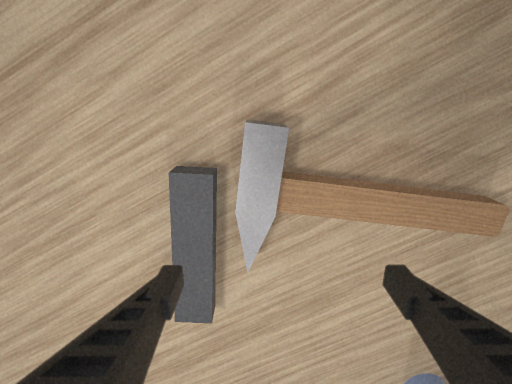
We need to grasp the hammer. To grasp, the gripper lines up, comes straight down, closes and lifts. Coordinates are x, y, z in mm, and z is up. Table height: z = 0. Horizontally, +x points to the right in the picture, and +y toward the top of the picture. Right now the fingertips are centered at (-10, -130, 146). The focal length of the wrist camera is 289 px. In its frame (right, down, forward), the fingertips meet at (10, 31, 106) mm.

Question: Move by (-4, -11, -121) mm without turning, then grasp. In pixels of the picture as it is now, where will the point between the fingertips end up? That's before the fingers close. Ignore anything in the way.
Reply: (263, 197)

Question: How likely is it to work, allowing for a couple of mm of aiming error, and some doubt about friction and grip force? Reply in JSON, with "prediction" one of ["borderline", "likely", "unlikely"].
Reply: {"prediction": "likely"}

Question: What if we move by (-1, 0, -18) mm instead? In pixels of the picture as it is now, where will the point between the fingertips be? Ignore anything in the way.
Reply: (277, 251)

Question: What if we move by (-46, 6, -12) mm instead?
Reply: (166, 244)

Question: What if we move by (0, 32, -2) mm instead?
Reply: (285, 189)

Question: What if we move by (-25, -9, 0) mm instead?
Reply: (216, 295)
